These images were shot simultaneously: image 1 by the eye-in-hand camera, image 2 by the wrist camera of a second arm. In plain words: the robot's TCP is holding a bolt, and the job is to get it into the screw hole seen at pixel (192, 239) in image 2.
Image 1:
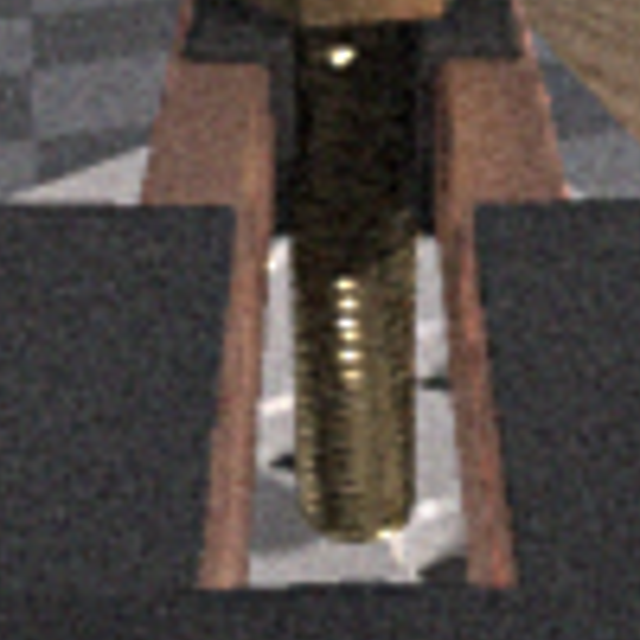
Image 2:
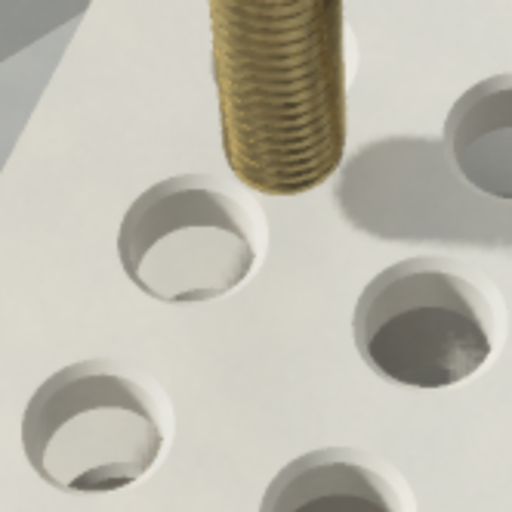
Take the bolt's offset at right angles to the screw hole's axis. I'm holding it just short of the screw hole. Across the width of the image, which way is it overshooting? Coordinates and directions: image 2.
To the right.
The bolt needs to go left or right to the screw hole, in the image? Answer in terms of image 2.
Left
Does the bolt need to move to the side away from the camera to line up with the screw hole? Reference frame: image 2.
No
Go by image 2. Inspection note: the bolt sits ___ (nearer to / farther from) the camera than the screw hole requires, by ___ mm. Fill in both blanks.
Farther from, 5 mm
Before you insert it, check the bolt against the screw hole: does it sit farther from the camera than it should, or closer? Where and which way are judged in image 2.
Farther
